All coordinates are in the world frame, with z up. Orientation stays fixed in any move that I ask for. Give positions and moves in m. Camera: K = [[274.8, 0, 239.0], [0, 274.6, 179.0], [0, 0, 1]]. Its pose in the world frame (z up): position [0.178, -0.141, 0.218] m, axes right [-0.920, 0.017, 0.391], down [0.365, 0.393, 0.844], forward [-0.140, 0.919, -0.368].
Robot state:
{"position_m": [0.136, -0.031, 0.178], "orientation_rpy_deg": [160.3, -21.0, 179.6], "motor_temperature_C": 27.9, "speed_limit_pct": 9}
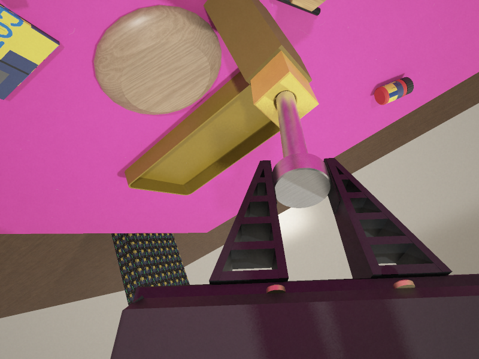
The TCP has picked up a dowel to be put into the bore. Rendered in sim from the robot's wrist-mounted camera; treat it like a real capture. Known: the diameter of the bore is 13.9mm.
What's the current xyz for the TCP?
[0.136, -0.031, 0.178]
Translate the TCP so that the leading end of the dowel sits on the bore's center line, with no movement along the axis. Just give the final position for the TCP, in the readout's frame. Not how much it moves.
[0.136, -0.029, 0.179]
